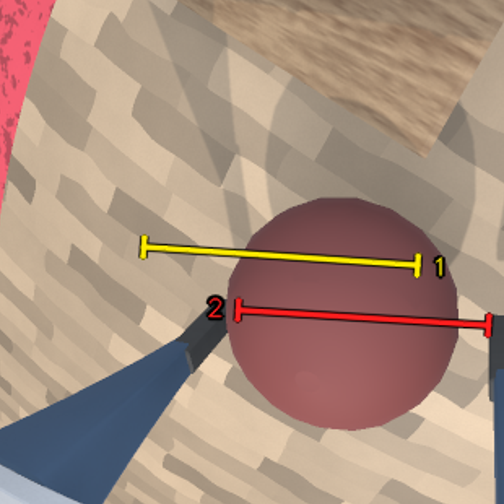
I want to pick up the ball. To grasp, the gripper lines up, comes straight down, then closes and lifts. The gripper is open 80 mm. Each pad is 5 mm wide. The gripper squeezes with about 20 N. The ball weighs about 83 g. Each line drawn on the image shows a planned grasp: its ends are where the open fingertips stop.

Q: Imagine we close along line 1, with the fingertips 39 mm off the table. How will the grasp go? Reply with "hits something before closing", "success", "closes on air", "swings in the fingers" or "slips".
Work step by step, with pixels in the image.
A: Open fingertips: (143, 247) and (417, 265)
Way in: a finger hits the ball at (415, 291).
Answer: hits something before closing
